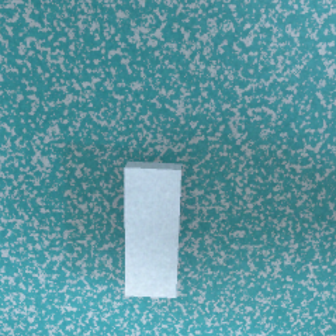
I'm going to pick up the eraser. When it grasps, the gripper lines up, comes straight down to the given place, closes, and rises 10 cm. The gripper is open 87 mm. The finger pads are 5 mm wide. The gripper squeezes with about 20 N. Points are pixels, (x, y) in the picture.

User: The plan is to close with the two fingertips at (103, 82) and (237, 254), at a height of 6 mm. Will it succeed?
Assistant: No
